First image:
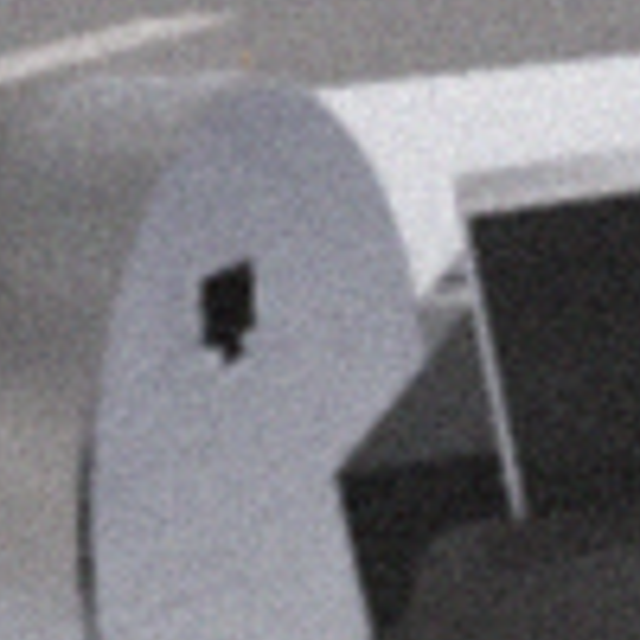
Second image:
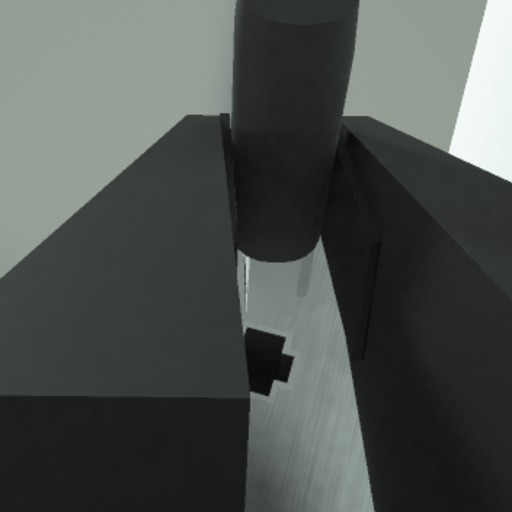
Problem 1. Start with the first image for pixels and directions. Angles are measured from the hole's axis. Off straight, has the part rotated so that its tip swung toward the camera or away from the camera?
Away from the camera
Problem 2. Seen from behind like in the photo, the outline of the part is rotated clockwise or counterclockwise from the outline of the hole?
counterclockwise
